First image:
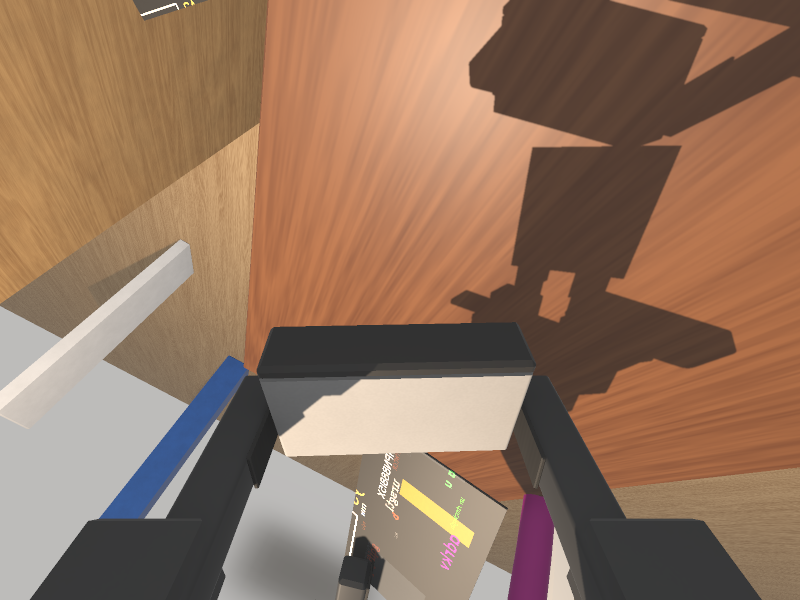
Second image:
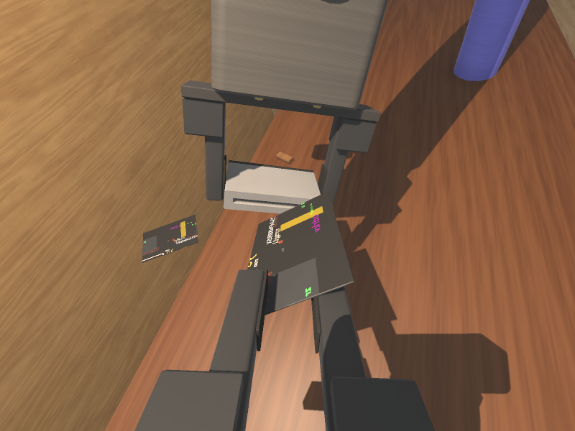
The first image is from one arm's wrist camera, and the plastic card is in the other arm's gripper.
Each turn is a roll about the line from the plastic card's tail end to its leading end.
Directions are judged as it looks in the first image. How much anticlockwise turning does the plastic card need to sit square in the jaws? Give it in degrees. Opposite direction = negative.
29.3
